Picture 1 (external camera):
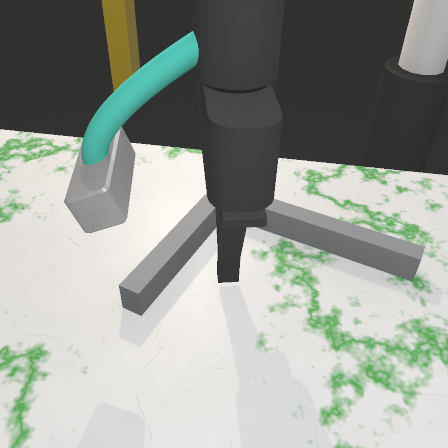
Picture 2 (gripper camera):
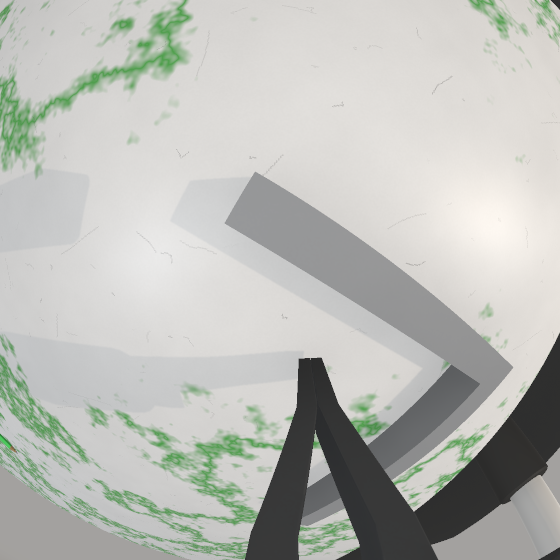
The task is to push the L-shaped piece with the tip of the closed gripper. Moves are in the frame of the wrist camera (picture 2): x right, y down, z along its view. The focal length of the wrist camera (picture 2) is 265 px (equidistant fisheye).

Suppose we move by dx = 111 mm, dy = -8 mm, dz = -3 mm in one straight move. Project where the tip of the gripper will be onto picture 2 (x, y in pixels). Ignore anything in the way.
[516, 334]

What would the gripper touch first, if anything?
The L-shaped piece

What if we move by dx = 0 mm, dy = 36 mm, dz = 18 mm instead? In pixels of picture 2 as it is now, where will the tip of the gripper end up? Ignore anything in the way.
[303, 426]
